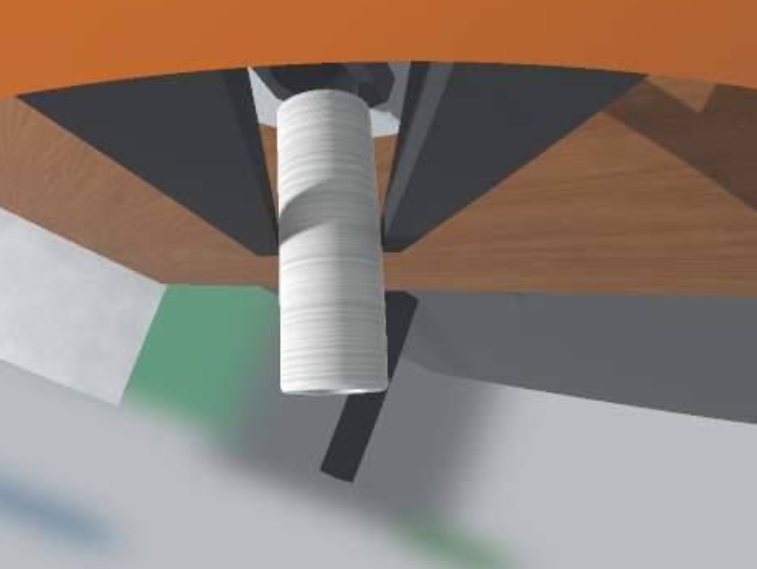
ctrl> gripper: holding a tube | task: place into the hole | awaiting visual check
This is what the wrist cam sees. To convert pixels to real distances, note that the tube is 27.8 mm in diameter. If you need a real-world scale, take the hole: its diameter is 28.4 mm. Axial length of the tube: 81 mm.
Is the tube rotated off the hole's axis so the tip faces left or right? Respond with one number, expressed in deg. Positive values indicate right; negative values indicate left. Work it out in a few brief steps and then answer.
Tip at [323, 114]
50 mm back along its center line: [331, 276]
If it were straight, that would be at [262, 266]
The difference has a component of 66.3 px right
At about 3.69 px/mm, that's 66.3 / 3.69 = 18.0 mm
Its rear end leans asin(18.0 / 50) = 21° that way, so its tip points left
=> -21
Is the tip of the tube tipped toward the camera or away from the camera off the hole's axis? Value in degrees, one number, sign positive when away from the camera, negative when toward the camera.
6
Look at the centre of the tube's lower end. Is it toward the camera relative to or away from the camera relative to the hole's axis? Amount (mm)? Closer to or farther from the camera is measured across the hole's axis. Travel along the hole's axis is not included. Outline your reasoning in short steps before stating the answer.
Tip at [323, 114], hole at [312, 77]
Gap along the axis ≈ 7.9 mm
Pushed straight in, it lands at [331, 93]
Its miss has a component of 8.0 px away from the camera
Scale that way ≈ 1.68 px/mm
Offset = 8.0 / 1.68 = 4.8 mm
=> Away, 4.8 mm
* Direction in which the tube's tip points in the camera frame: [0.00, -0.97, 0.25]
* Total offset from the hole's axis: 8.7 mm
